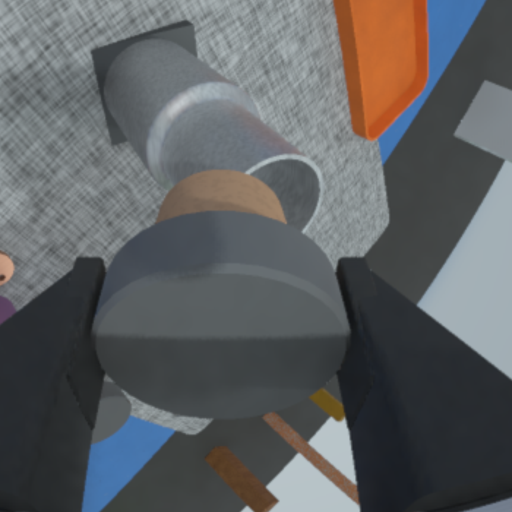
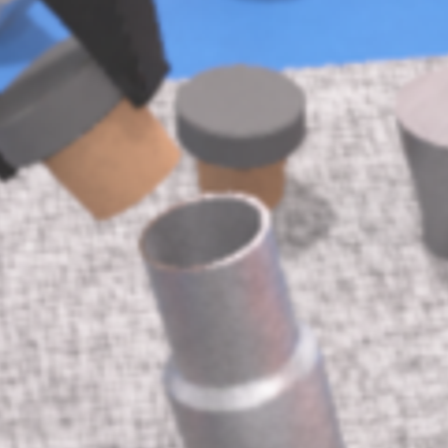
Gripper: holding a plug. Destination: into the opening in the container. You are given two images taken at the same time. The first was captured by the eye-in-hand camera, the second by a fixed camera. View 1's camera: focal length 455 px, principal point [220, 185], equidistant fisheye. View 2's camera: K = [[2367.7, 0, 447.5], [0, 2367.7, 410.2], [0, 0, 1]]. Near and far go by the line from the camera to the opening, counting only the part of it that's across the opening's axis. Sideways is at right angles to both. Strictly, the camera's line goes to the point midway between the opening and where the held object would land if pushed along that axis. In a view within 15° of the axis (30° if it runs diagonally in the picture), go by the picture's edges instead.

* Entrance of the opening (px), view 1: [272, 211]
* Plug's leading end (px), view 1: [220, 223]
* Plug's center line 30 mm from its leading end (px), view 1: [220, 322]
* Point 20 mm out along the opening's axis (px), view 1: [313, 255]
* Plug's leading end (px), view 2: [137, 185]
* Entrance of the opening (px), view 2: [203, 231]
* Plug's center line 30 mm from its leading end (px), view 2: [66, 99]
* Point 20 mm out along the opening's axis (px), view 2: [185, 168]
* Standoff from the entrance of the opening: 9 mm
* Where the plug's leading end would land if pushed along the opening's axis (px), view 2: [145, 211]
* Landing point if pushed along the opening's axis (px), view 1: [205, 203]

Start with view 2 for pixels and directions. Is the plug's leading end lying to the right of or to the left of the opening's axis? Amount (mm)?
Left, 13 mm

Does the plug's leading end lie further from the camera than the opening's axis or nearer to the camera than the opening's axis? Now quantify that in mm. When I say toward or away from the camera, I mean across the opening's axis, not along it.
Further, 18 mm

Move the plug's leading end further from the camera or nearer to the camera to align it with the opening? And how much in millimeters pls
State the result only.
Nearer, 18 mm

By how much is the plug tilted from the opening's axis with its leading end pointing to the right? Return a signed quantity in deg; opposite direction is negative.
22

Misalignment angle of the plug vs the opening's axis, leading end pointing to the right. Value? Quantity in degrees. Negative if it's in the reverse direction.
22

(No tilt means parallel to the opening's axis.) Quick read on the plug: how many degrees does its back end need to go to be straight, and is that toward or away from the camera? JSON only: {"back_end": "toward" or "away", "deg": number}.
{"back_end": "toward", "deg": 14}

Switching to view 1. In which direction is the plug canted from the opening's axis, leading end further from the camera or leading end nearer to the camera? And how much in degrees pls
Further, 16 degrees

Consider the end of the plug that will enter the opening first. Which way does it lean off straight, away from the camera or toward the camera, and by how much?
Away from the camera, 16°

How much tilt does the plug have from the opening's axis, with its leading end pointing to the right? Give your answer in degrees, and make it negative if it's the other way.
21

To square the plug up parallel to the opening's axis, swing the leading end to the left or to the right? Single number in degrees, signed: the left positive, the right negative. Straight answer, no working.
21
